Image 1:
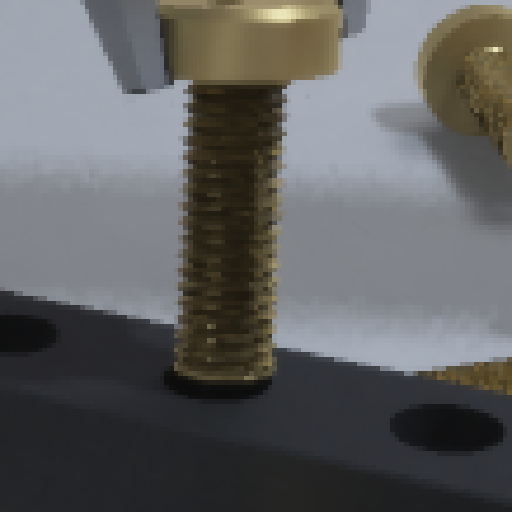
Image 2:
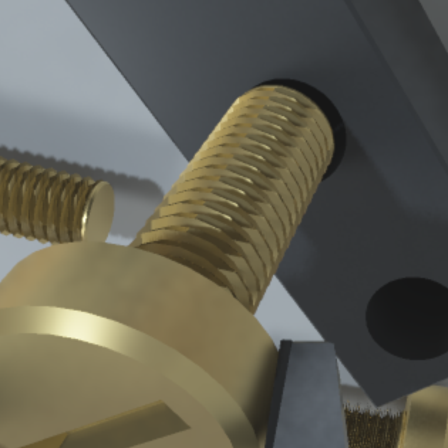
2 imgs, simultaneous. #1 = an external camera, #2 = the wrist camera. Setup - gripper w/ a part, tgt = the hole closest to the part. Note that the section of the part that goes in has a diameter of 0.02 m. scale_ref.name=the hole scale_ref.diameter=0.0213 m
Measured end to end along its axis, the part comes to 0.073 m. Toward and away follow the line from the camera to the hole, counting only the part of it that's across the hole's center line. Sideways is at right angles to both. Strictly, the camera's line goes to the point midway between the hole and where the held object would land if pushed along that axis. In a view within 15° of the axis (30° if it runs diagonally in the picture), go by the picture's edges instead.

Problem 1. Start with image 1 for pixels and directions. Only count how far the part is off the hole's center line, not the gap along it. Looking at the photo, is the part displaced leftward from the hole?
No
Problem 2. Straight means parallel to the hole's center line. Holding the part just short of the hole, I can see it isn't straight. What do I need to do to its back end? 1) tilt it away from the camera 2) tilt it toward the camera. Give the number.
2
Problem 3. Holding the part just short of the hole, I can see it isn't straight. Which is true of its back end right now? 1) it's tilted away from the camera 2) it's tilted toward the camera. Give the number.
1
